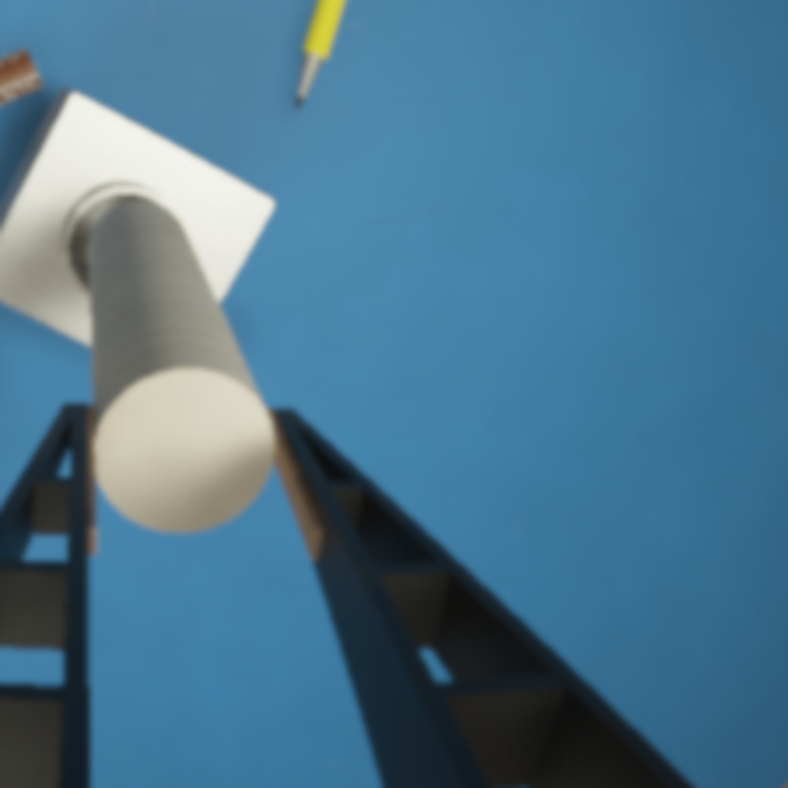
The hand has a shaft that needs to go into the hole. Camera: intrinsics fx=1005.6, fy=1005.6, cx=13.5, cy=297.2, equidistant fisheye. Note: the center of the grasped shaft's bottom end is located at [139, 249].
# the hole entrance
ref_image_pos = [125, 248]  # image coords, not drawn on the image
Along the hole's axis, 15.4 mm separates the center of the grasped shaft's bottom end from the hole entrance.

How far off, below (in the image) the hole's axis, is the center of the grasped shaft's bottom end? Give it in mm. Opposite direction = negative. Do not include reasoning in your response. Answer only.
-2.8
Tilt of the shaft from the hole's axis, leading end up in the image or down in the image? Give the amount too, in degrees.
3 degrees up
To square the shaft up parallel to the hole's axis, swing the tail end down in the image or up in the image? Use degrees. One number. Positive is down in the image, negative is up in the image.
-3
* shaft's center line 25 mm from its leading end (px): [145, 276]
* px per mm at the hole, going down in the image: 3.7
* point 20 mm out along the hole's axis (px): [134, 264]
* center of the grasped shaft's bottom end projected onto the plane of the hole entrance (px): [132, 238]
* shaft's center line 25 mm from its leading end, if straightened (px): [152, 270]
